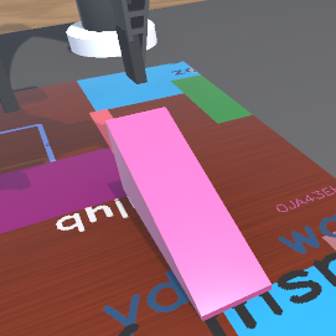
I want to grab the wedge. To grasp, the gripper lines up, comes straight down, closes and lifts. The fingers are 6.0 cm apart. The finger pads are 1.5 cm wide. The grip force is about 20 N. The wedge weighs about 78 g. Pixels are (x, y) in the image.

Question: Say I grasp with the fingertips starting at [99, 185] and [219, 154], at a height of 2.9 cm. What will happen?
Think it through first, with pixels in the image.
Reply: Way in: clear.
The fingers overlap it by 0.4 cm from their tips.
Width at the pads: 3.2 cm
Once gripped, the pads press on it about 5° from head-on.
Weight: about 78 g
Center of mass: [170, 192], 0.4 cm horizontally from the middle of where it's gripped
The pads can hold that.
Answer: It's held firmly, and lifts cleanly.
